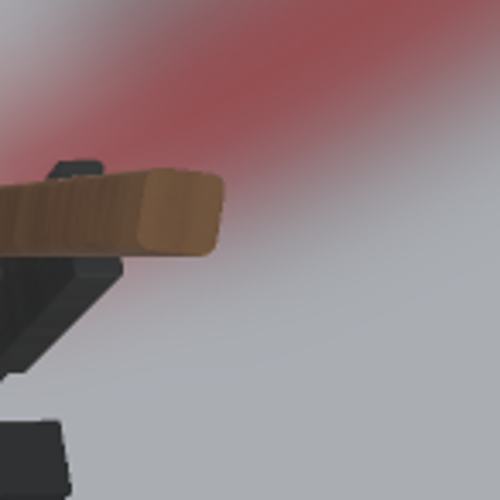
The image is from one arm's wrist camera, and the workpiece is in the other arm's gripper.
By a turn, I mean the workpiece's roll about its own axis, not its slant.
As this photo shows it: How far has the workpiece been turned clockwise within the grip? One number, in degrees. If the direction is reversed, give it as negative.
8.0

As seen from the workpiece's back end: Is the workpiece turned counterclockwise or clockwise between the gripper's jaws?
Counterclockwise
